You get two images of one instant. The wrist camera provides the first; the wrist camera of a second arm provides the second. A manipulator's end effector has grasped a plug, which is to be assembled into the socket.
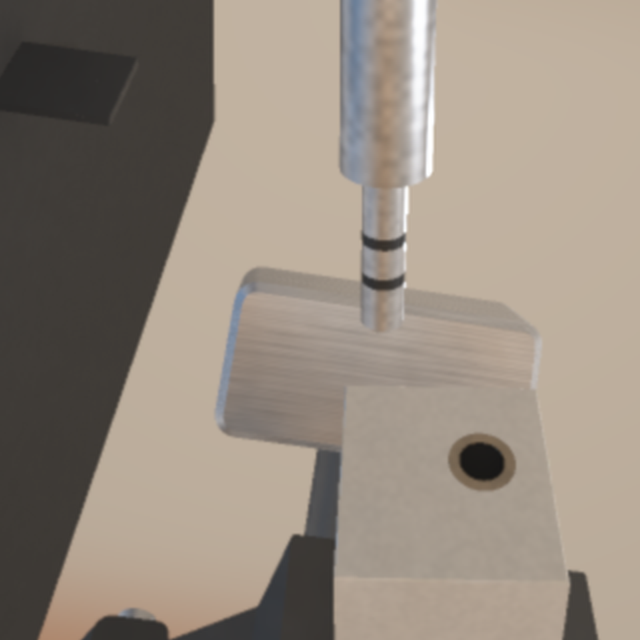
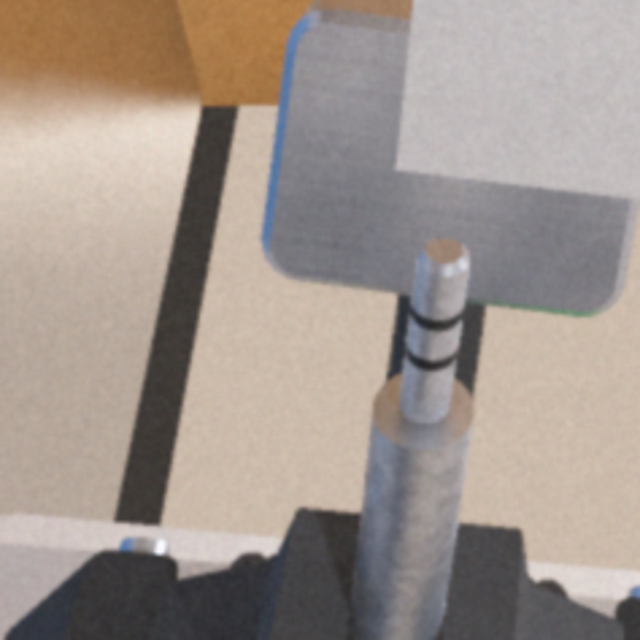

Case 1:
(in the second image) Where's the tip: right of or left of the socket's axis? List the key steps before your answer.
Tip at (444, 251), socket at (604, 99)
Gap along the axis ≈ 12.4 mm
Pushed straight in, it lands at (464, 112)
Its miss has a component of 136.2 px left
Scale that way ≈ 16.33 px/mm
Offset = 136.2 / 16.33 = 8.3 mm
Final answer: left
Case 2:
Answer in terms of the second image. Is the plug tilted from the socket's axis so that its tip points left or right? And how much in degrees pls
left, 1 deg
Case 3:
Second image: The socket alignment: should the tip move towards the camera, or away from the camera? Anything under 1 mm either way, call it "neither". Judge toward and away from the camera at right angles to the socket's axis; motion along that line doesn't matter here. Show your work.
Tip at (444, 251), socket at (604, 99)
Gap along the axis ≈ 12.4 mm
Pushed straight in, it lands at (464, 112)
Its miss has a component of 37.4 px towards the camera
Scale that way ≈ 11.35 px/mm
Offset = 37.4 / 11.35 = 3.3 mm
Final answer: away
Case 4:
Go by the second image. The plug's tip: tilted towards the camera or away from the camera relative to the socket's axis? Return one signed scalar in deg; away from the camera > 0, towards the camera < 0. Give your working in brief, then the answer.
Tip at (444, 251)
30 mm back along its center line: (403, 566)
If it were straight, that would be at (408, 510)
The difference has a component of 58.2 px towards the camera
At about 12.91 px/mm, that's 58.2 / 12.91 = 4.5 mm
Its tail end leans asin(4.5 / 30) = 9° that way, so its tip points away from the camera
Final answer: 9
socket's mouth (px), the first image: (481, 461)
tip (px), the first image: (382, 324)
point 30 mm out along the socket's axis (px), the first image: (503, 163)
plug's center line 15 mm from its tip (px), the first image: (385, 155)
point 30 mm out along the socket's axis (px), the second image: (540, 394)
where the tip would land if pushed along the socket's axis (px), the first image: (380, 433)
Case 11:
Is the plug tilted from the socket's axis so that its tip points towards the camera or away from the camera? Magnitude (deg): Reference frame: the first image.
towards, 9 deg
